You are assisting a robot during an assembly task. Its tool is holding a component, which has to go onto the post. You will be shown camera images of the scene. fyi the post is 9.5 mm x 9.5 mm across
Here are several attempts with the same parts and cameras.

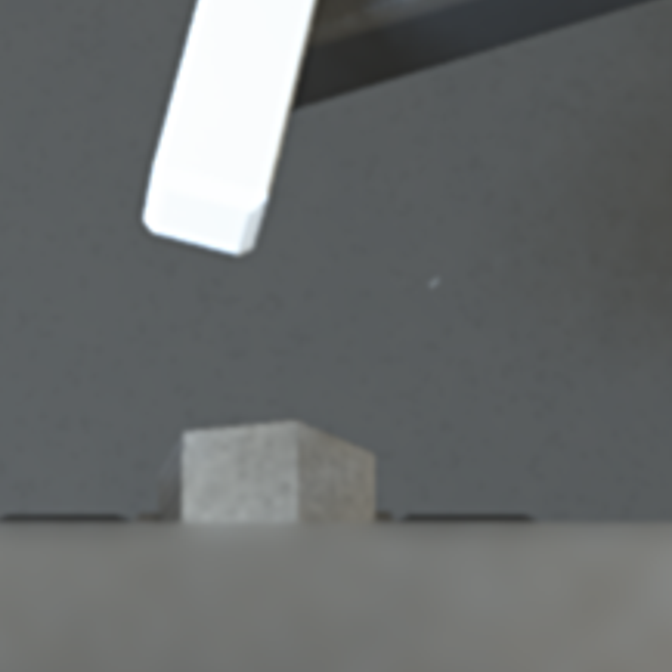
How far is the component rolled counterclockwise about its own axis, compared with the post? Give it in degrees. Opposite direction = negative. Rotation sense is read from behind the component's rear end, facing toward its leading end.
-7
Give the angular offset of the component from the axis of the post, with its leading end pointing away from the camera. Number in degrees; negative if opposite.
-1
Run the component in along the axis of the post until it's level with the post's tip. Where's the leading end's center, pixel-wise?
[289, 350]
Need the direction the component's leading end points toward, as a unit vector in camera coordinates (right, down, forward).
[0.01, -0.94, 0.34]

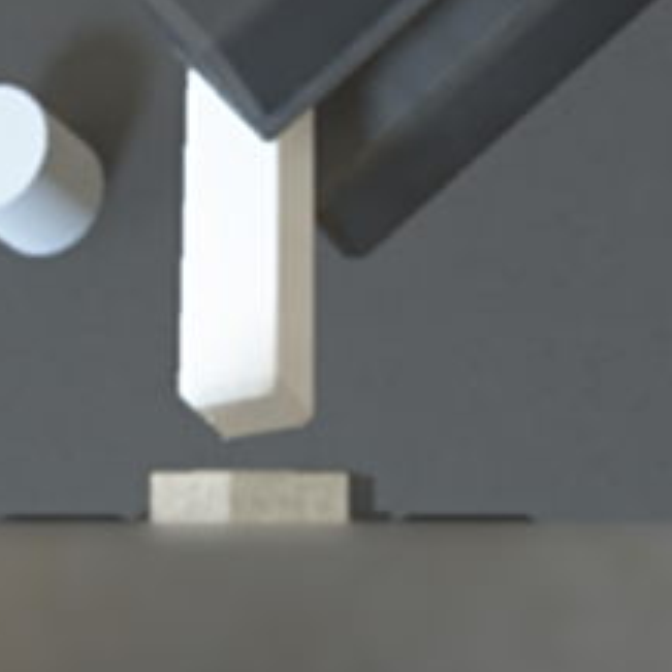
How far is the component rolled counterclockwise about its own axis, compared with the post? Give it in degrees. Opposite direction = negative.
-6
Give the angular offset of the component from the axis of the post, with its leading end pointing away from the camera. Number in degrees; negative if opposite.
-22
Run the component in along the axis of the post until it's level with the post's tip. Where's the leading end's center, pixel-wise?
[265, 412]
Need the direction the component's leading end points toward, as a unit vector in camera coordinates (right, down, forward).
[0.01, -1.00, -0.01]

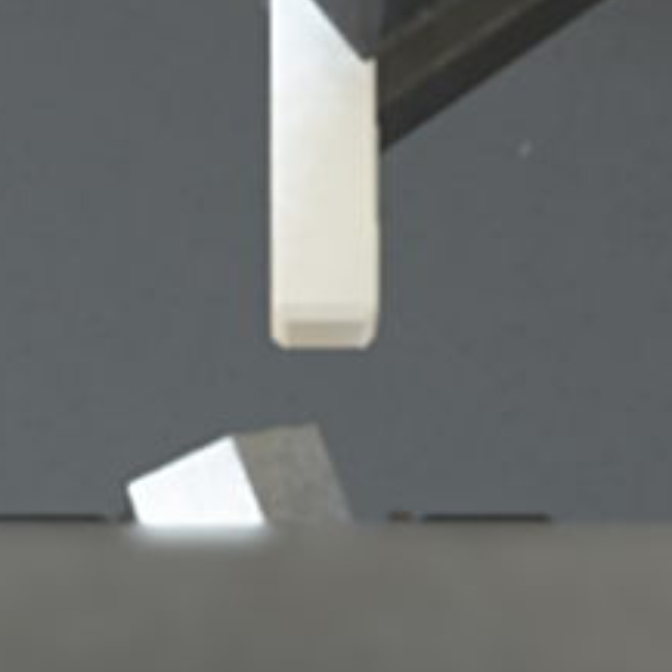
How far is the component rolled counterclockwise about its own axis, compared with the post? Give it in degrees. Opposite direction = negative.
-8
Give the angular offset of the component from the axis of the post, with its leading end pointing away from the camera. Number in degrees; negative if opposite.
-1
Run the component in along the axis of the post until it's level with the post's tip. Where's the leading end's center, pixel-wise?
[217, 330]
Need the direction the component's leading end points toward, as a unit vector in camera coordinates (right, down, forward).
[-0.34, -0.92, 0.21]

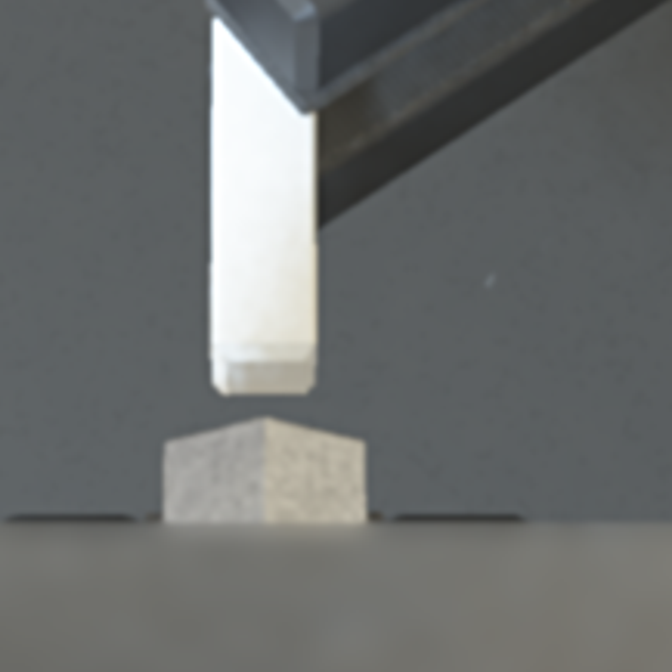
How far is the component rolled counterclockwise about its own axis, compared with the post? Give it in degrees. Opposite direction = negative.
0
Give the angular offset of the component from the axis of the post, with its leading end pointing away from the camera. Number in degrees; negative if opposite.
0
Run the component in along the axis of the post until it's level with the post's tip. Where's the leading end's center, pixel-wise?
[264, 377]
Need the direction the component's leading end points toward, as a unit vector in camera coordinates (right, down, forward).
[0.01, -0.94, 0.34]

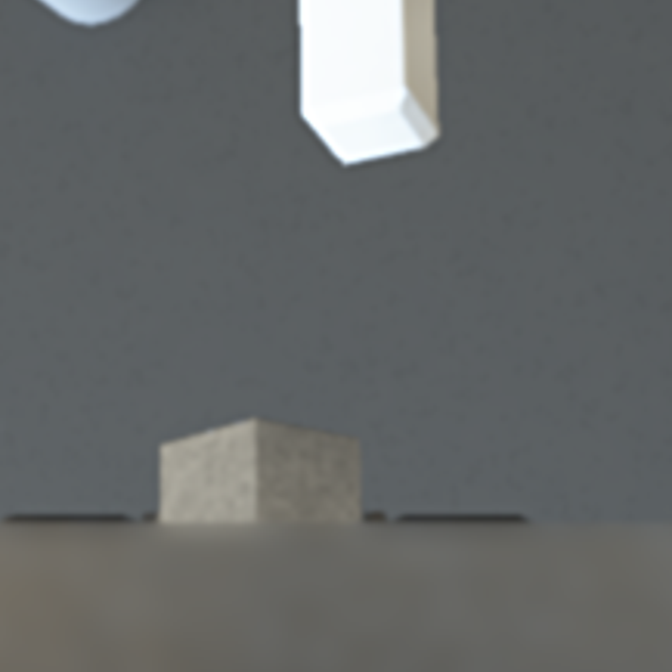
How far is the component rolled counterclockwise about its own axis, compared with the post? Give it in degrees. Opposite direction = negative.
-19
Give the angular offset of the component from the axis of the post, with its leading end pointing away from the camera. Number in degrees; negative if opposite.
4
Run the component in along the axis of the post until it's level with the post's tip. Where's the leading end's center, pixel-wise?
[262, 207]
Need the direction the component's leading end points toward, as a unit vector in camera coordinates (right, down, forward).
[0.01, -0.94, 0.34]

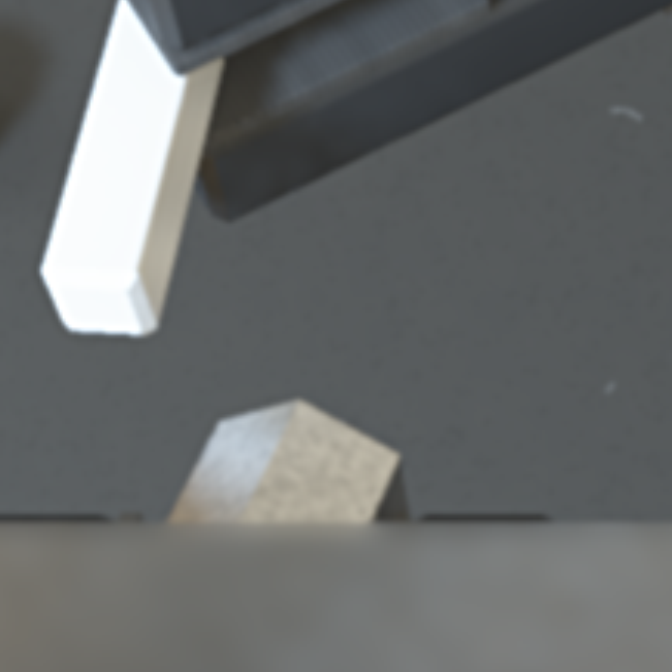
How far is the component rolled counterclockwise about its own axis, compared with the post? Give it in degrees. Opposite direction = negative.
4
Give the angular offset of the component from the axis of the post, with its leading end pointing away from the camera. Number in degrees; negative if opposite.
6
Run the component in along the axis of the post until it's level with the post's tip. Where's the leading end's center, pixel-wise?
[340, 355]
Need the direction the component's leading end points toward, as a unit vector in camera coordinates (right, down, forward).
[0.38, -0.76, 0.52]

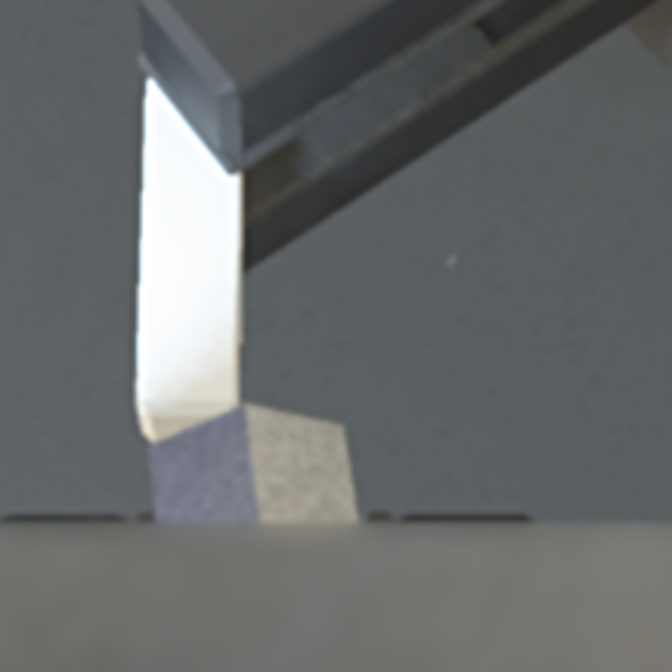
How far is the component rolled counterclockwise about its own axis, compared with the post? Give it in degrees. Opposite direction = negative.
0
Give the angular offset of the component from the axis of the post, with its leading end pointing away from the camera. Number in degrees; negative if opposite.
14
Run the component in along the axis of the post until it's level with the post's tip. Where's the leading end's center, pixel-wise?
[247, 399]
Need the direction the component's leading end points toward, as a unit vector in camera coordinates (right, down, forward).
[-0.10, -0.86, 0.50]

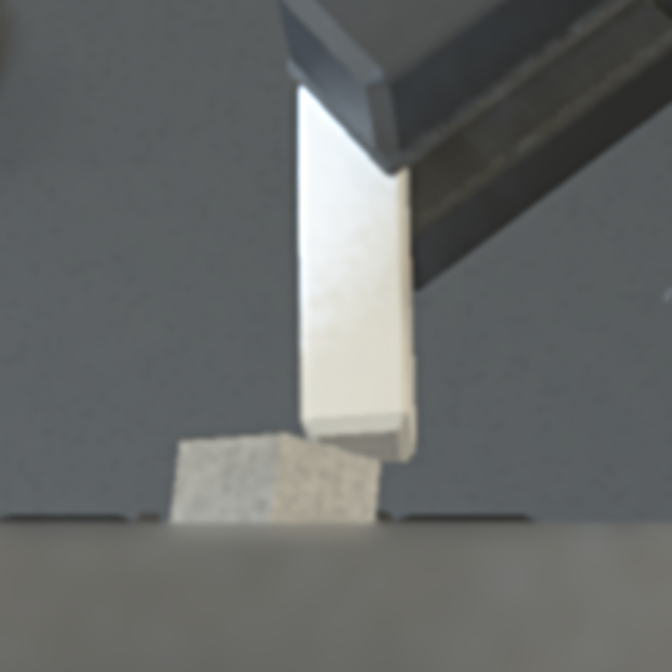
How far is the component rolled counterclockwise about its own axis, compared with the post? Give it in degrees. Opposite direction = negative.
-9
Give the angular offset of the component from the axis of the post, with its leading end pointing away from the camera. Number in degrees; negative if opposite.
-7
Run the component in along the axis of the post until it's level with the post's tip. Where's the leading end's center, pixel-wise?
[280, 447]
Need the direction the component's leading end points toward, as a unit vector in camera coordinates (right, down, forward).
[0.11, -0.97, 0.22]
